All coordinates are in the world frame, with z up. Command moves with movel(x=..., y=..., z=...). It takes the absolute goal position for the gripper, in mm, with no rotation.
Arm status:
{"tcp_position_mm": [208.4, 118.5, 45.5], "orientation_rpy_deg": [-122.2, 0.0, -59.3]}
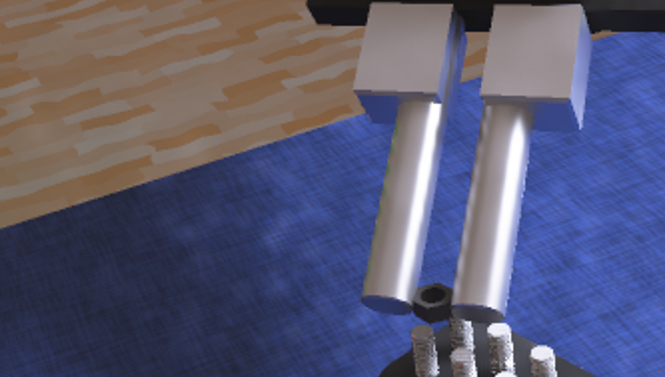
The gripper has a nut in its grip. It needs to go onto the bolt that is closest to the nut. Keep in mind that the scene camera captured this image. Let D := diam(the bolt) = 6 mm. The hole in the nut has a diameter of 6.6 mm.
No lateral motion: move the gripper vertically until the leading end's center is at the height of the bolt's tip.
movel(x=208.4, y=118.5, z=38.7)

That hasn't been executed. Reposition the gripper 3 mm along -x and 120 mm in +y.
movel(x=205.4, y=238.5, z=45.5)
